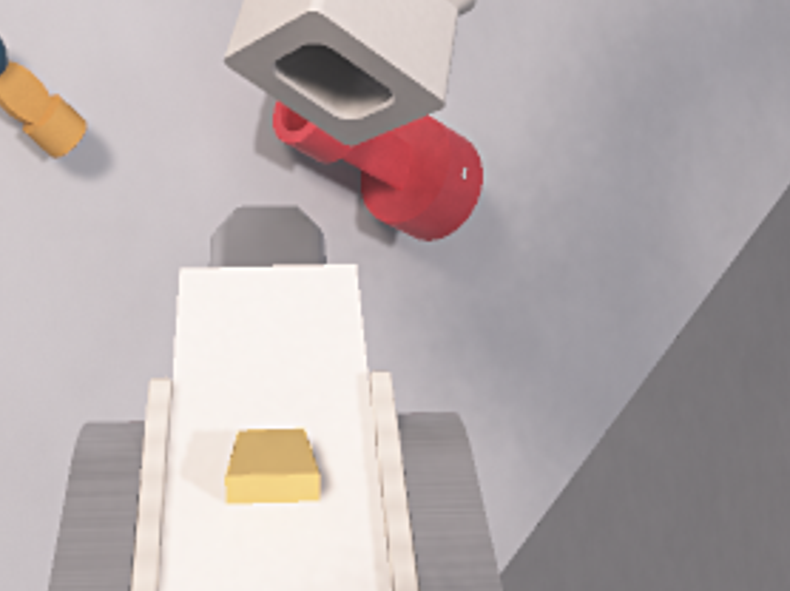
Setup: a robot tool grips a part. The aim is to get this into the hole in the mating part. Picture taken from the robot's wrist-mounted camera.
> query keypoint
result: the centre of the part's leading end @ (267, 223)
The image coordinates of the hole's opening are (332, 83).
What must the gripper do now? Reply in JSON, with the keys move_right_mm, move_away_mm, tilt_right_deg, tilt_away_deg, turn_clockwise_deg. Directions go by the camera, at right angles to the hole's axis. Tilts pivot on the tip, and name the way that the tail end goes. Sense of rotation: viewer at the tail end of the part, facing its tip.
{"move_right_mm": 2.6, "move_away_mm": -4.4, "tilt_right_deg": -12, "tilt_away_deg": 18, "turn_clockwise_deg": 42}
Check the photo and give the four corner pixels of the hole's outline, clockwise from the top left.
(266, 67), (317, 40), (399, 98), (346, 122)
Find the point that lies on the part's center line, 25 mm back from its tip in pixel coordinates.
(273, 520)
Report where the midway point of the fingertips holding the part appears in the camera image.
(271, 441)
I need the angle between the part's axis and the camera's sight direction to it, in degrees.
47°
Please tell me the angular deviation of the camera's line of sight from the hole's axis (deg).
56°
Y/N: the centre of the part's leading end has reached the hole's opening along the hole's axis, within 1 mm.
no
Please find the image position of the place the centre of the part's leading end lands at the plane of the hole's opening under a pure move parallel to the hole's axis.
(298, 101)
